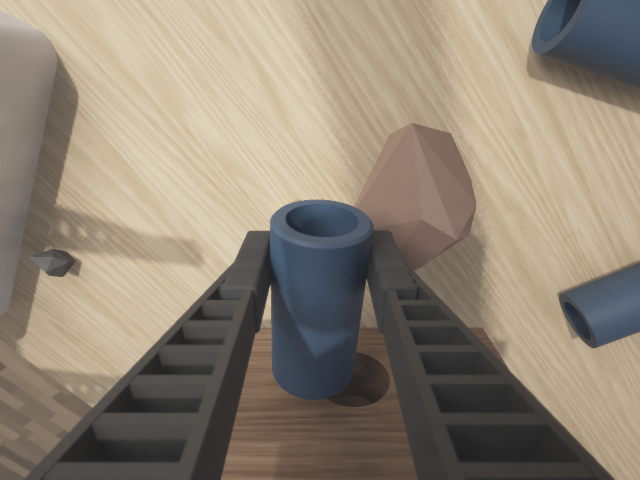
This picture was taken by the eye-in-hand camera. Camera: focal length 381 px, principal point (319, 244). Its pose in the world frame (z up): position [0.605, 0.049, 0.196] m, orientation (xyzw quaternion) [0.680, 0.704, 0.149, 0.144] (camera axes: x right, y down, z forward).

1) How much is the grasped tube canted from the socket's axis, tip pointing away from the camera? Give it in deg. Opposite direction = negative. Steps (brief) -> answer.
If it were straight, the grasped tube would be seen about 48° from end-on
It's seen about 42° from end-on
Its tail end leans 48 - 42 = 6° nearer to the camera, so its tip points further from the camera
Final answer: 6
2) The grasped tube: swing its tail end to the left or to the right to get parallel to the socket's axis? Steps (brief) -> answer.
Tip at (312, 365)
50 mm back along its center line: (319, 260)
If it were straight, that would be at (311, 252)
The difference has a component of 8.4 px to the right
At about 2.91 px/mm, that's 8.4 / 2.91 = 2.9 mm
Its tail end leans asin(2.9 / 50) = 3° that way, so its tip points to the left
Final answer: Left
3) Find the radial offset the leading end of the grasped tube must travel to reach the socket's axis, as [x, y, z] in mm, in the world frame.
[-0.6, 16.6, -7.7]
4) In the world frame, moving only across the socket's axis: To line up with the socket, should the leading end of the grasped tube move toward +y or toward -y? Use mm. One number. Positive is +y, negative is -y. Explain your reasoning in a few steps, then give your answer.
Move to the right ≈ 16.2 mm, along [-0.03, 1.00, 0.05]
Move further from the camera ≈ 8.4 mm, along [0.00, 0.05, -1.00]
y: 16.2 × 1.0 + 8.4 × 0.05 = 16.6 mm
Final answer: 16.6
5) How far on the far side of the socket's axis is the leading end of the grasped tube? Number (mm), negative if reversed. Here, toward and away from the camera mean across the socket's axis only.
-8.4
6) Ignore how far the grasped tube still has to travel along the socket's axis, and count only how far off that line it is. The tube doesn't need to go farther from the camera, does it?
Yes, it does.
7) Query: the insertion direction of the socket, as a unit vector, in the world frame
[1.00, 0.03, 0.00]
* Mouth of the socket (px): (351, 376)
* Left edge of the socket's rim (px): (313, 375)
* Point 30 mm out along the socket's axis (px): (353, 319)
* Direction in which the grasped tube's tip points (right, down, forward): [-0.05, 0.86, 0.50]
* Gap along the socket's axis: 13.4 mm
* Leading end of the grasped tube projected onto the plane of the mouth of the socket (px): (313, 390)
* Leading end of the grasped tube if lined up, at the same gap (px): (352, 352)
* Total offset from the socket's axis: 18.3 mm
